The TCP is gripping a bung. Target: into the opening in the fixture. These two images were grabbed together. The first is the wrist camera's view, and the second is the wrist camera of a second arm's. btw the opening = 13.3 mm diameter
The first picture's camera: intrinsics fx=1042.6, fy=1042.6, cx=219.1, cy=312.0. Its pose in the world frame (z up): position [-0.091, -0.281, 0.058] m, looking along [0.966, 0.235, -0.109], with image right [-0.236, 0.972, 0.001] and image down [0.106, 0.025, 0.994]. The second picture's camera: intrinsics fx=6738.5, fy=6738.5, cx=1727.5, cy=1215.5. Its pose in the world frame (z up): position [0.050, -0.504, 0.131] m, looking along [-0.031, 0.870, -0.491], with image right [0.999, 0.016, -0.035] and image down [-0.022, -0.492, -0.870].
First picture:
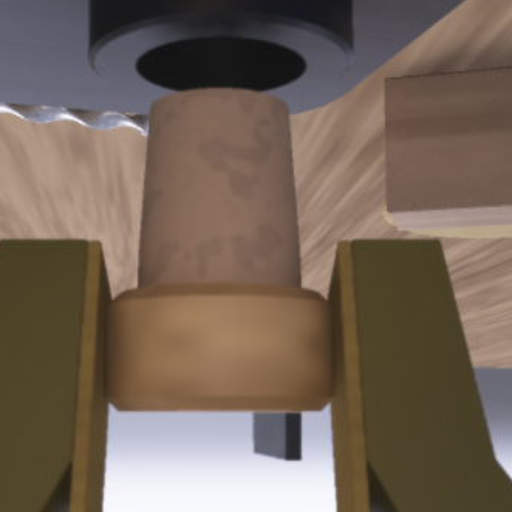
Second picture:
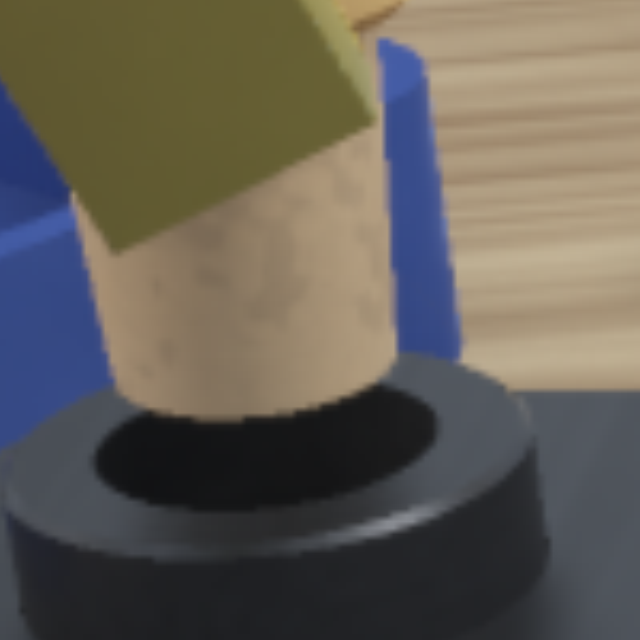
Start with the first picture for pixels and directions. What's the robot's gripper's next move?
It's lined up and straight, so slide it straight in.
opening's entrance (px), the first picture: (221, 68)
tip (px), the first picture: (219, 110)
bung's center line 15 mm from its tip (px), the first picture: (219, 301)
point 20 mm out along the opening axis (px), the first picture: (221, 323)
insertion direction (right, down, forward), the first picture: [0.00, -0.99, 0.11]
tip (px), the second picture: (256, 364)
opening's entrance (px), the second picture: (266, 442)
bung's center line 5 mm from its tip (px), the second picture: (238, 242)
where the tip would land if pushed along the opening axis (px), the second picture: (268, 444)
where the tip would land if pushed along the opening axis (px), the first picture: (219, 68)
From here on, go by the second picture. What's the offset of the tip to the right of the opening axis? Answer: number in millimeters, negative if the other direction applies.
0
